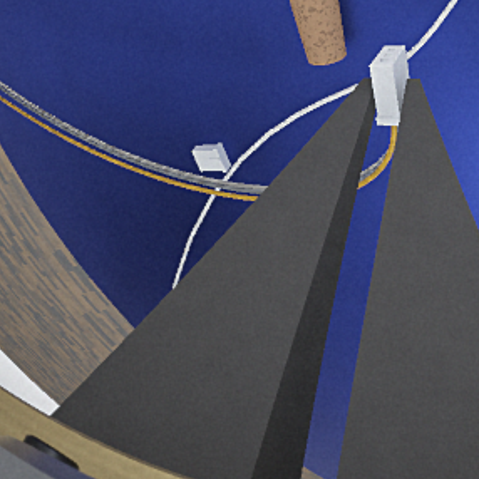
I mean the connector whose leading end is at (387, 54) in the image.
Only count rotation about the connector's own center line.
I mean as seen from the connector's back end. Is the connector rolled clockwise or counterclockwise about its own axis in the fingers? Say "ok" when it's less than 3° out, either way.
counterclockwise
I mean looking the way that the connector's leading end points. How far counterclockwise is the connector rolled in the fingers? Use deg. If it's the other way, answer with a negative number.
10
